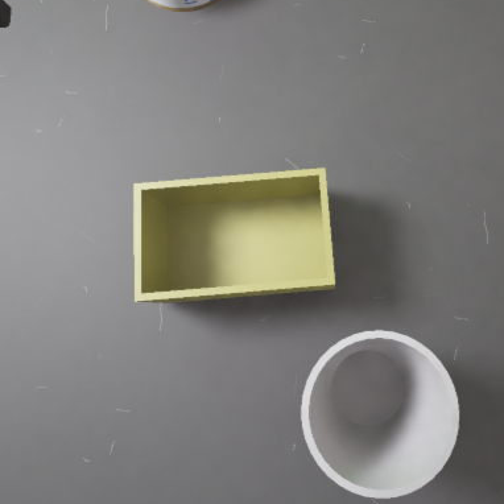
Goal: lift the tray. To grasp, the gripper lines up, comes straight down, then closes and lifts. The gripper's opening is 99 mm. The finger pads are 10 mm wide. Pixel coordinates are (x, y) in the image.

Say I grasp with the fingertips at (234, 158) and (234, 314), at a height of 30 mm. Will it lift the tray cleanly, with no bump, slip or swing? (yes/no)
yes
